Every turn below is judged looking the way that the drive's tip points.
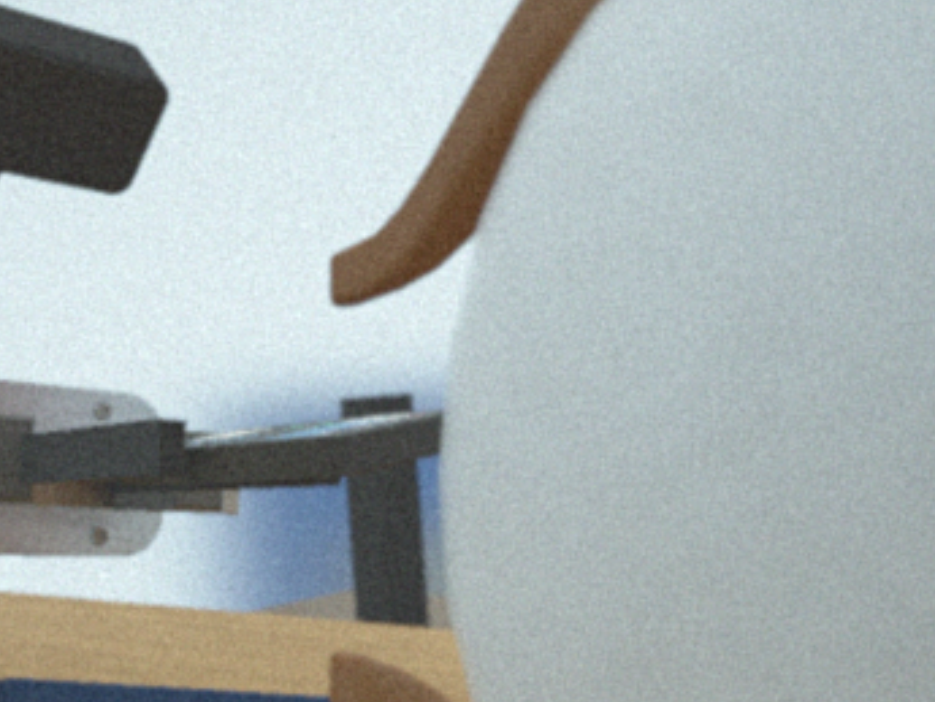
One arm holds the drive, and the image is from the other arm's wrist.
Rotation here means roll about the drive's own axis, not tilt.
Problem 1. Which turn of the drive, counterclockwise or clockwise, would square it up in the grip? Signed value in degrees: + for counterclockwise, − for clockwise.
13.3
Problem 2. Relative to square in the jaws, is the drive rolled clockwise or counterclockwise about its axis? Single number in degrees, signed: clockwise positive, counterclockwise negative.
13.3
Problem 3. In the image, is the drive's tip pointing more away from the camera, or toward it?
Toward
